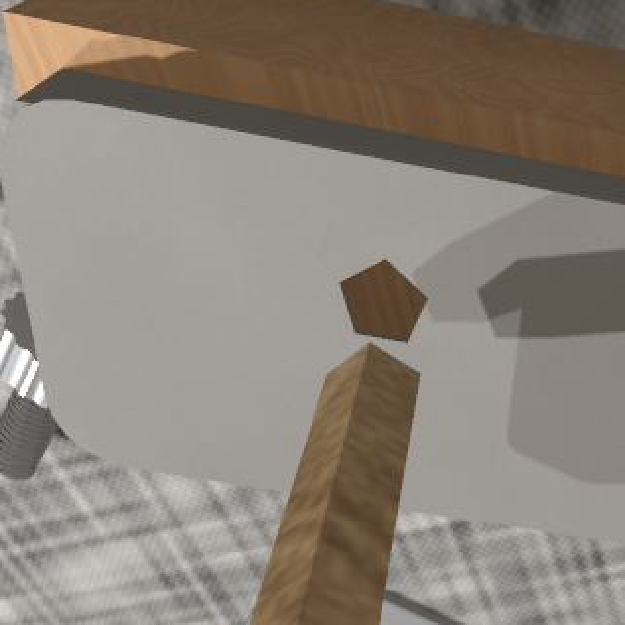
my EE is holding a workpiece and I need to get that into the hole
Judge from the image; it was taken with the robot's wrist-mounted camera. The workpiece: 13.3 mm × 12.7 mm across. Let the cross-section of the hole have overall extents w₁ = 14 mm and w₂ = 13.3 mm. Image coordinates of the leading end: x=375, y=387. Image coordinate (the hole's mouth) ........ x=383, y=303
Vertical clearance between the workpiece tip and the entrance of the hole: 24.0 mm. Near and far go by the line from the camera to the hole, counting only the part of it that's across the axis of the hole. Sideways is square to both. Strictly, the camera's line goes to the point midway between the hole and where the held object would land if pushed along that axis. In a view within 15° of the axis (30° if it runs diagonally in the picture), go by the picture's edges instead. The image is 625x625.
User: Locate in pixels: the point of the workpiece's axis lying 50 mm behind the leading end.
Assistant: x=323, y=617

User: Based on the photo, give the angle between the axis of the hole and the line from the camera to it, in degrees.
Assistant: 26 degrees

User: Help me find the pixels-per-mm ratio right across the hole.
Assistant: 6.5

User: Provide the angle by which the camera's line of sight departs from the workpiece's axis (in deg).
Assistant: 29 degrees

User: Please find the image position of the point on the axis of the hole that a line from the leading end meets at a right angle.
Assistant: x=358, y=376

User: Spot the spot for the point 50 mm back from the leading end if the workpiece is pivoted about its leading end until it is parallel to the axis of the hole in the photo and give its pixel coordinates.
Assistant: x=303, y=619

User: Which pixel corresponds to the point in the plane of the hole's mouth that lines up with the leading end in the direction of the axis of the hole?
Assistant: x=398, y=314

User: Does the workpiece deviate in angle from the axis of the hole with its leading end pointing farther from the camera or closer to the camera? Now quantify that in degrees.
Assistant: farther, 1 degree

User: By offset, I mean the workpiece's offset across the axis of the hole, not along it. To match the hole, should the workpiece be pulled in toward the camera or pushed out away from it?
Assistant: Pulled in

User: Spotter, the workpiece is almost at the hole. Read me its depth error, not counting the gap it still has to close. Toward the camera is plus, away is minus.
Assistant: -1 mm

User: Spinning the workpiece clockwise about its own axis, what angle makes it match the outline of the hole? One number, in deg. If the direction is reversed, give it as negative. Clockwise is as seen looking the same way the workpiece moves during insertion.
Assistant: 10

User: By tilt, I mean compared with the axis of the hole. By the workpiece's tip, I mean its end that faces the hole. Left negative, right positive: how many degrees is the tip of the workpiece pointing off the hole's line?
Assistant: -2°

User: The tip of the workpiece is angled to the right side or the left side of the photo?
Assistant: It is angled to the left side.
